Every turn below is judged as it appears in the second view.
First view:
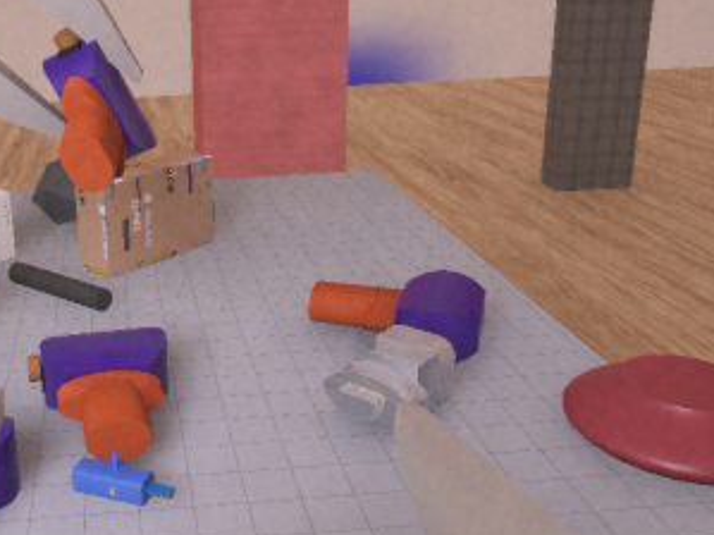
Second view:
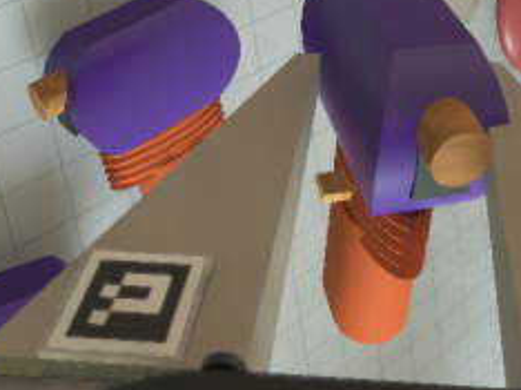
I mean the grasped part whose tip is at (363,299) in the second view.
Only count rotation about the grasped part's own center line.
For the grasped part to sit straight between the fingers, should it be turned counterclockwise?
no

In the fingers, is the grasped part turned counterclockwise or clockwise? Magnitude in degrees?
21° counterclockwise
